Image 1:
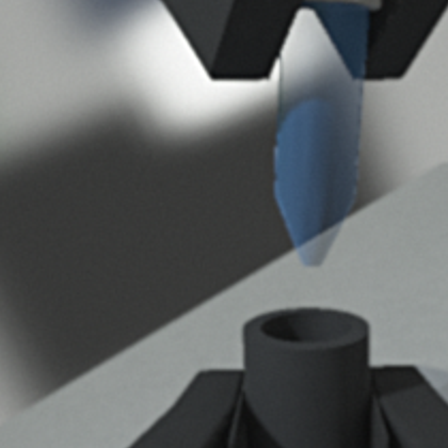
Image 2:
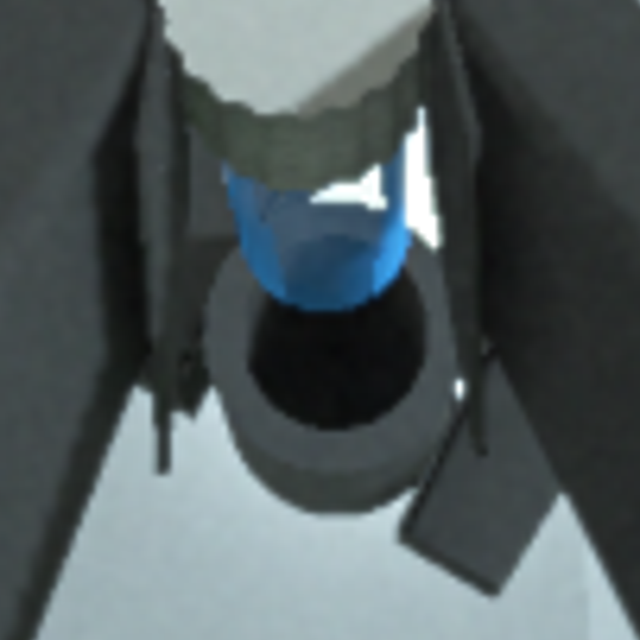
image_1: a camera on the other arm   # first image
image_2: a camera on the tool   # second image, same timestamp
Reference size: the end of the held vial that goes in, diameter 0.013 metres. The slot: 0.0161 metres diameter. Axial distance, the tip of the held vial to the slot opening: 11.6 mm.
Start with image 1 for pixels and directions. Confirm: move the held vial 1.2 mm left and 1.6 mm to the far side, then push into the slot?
No. Tilt the held vial's back end 4° left and 3° to the far side, pivoting on its tip. Then make that move, and slide it straight in.

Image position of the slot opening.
(306, 326)

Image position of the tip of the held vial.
(311, 264)

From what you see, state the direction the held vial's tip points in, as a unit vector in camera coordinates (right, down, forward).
[-0.04, 0.95, 0.30]

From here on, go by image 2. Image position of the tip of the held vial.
(330, 274)

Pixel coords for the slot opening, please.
(334, 330)

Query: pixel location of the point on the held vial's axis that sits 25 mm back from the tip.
(316, 158)

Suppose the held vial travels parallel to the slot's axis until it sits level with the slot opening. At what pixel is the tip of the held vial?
(332, 306)

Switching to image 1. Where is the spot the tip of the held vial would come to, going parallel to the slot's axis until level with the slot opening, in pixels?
(312, 329)

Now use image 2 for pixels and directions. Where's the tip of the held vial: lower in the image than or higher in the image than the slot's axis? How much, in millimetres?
2.0 mm higher
